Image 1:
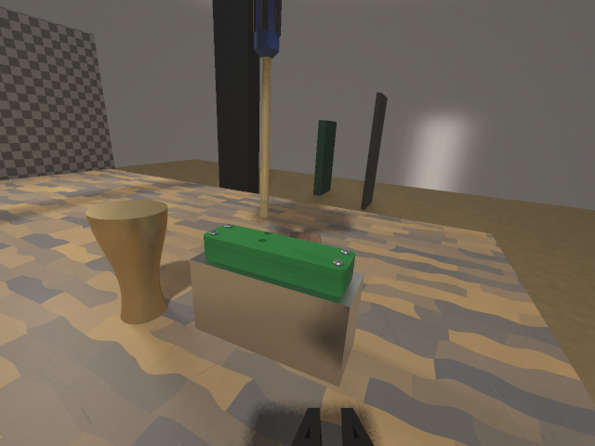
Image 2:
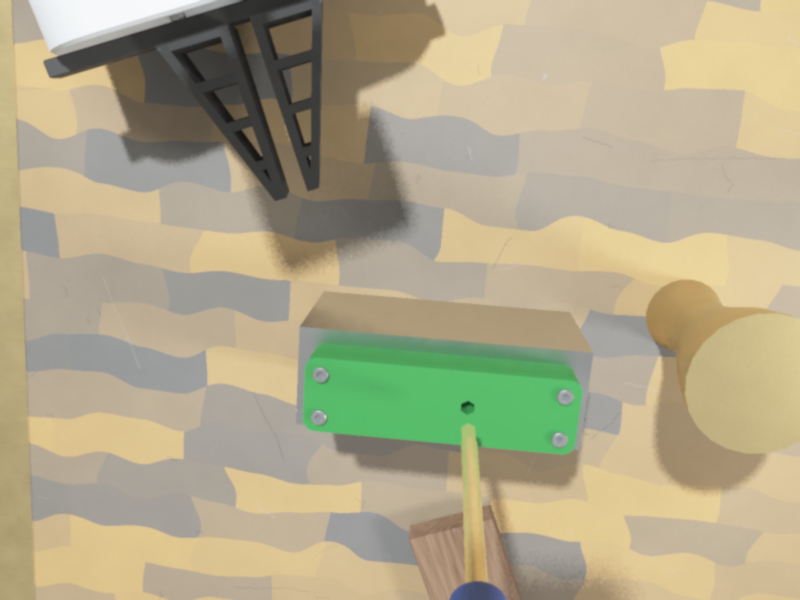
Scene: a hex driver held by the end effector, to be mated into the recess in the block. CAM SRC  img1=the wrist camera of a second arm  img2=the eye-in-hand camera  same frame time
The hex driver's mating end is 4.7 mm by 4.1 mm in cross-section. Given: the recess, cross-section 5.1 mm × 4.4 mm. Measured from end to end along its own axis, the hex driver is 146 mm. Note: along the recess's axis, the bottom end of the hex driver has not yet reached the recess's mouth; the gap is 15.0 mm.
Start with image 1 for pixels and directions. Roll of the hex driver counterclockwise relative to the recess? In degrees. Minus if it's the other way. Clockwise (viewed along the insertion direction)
+8
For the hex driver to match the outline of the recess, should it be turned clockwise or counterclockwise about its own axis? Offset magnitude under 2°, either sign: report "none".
clockwise
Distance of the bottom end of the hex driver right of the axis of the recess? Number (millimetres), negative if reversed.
+1
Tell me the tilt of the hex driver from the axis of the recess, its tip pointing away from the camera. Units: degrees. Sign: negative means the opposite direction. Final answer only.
0
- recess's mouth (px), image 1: (262, 240)
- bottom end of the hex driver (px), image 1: (264, 216)
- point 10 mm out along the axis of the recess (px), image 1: (262, 224)
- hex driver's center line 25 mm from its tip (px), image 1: (264, 173)
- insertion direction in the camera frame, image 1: [-0.06, 0.94, 0.33]
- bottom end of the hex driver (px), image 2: (468, 430)
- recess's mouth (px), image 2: (467, 407)
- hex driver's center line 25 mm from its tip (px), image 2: (470, 467)
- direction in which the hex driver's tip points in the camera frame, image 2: [0.07, -0.25, 0.97]
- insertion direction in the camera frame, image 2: [0.07, -0.25, 0.97]
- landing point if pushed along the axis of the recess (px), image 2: (467, 410)
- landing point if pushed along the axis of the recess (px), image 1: (263, 239)
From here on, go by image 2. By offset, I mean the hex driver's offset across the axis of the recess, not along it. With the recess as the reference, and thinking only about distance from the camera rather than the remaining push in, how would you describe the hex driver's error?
Further from the camera than the target
